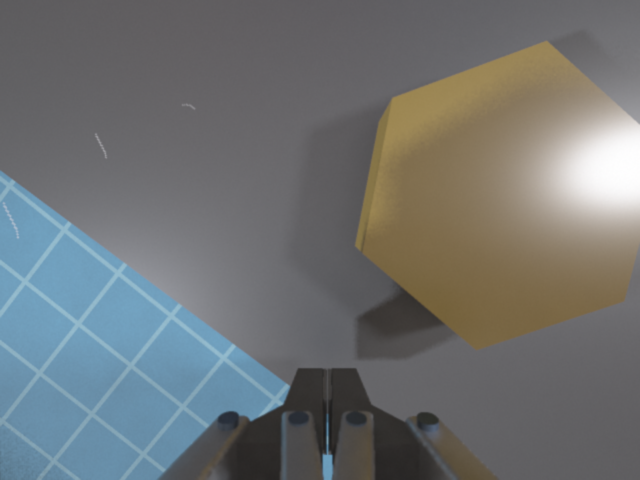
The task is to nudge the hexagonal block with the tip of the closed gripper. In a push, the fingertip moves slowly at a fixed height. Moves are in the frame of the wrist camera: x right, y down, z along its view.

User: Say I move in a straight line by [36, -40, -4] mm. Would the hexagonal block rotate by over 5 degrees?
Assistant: No.

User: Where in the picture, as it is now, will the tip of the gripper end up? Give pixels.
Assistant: [447, 262]

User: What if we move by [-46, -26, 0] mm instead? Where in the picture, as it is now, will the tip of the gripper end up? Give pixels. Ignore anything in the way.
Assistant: [178, 308]
